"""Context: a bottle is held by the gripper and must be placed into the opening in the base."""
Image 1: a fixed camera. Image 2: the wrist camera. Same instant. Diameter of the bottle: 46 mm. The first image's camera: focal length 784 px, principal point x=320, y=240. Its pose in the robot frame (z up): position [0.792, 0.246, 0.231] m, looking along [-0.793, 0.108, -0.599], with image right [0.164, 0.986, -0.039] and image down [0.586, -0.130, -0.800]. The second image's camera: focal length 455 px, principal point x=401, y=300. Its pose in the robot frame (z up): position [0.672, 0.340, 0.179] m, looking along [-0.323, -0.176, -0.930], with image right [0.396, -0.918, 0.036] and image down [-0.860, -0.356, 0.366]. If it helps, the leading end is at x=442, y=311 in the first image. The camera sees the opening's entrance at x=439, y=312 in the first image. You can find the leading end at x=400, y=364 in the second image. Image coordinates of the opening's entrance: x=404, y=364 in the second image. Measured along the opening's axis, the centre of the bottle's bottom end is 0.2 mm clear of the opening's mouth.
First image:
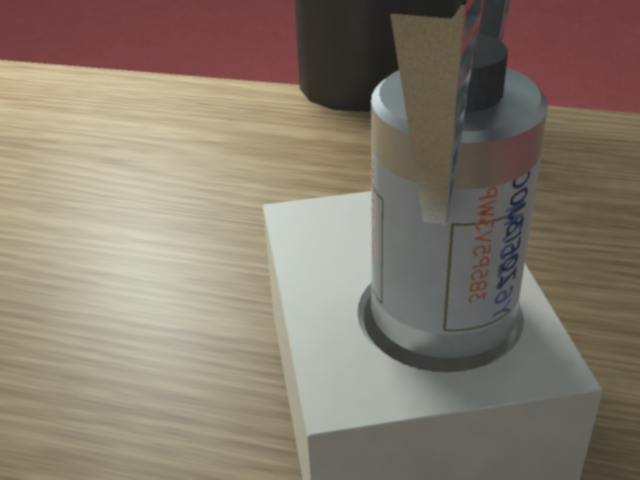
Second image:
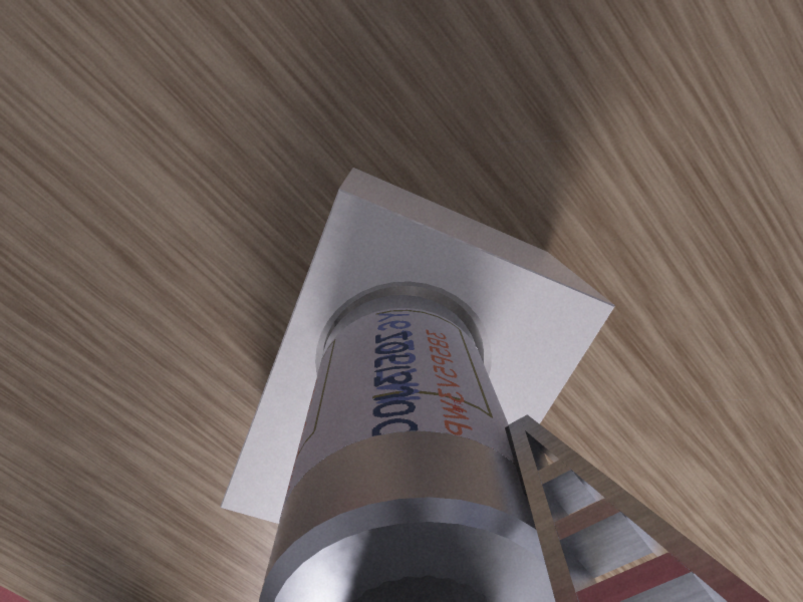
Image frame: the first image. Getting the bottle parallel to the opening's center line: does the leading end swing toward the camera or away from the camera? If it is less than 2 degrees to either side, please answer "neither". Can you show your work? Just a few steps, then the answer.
Leading end at x=442, y=311
30 mm back along its center line: x=448, y=236
If it were straight, that would be at x=448, y=236
The difference has a component of 0.0 px away from the camera
At about 1.98 px/mm, that's 0.0 / 1.98 = 0.0 mm
Its tail end leans asin(0.0 / 30) = 0° that way
Answer: neither
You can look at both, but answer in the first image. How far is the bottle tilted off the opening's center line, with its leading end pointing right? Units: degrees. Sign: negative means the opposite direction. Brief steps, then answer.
Leading end at x=442, y=311
30 mm back along its center line: x=448, y=236
If it were straight, that would be at x=448, y=236
The difference has a component of 0.0 px left
At about 3.38 px/mm, that's 0.0 / 3.38 = 0.0 mm
Its tail end leans asin(0.0 / 30) = 0° that way
Answer: 0
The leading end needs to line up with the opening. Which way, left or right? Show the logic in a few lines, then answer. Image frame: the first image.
Leading end at x=442, y=311, opening at x=439, y=312
Gap along the axis ≈ 0.2 mm
Pushed straight in, it lands at x=442, y=311
Its miss has a component of 3.3 px right
Scale that way ≈ 3.14 px/mm
Offset = 3.3 / 3.14 = 1.1 mm
Answer: left
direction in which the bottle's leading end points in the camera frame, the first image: [0.04, 0.80, 0.60]
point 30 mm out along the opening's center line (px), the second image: x=409, y=426
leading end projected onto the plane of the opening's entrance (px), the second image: x=400, y=363
